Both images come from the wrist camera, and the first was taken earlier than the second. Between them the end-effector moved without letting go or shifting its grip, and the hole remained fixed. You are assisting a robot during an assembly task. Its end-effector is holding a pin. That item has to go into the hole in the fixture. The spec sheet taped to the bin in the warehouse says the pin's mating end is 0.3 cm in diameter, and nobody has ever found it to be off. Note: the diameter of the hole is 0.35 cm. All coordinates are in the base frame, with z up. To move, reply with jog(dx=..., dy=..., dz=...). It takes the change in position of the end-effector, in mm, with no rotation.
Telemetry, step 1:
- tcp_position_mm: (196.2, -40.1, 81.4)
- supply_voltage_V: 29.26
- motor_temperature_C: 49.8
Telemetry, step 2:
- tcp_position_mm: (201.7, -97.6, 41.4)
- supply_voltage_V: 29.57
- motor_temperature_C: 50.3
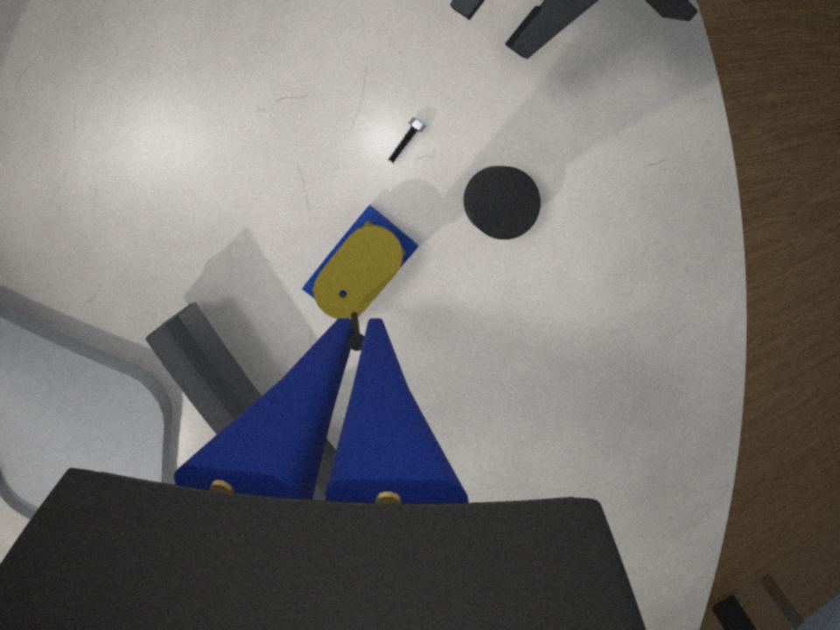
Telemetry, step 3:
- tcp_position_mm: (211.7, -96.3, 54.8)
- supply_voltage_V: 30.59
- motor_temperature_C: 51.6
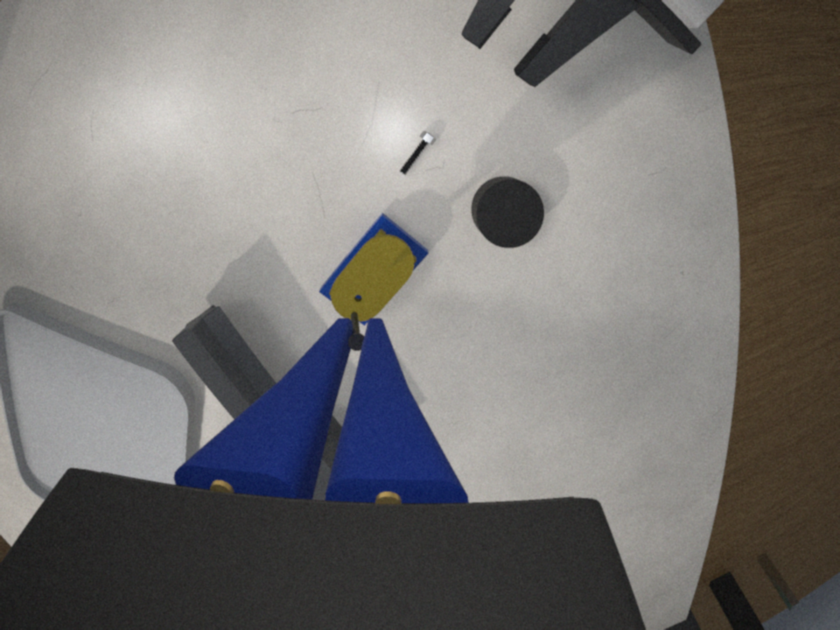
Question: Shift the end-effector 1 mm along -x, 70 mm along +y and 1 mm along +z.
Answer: jog(dx=-1.0, dy=70.0, dz=1.0)
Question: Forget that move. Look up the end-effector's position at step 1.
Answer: (196.2, -40.1, 81.4)
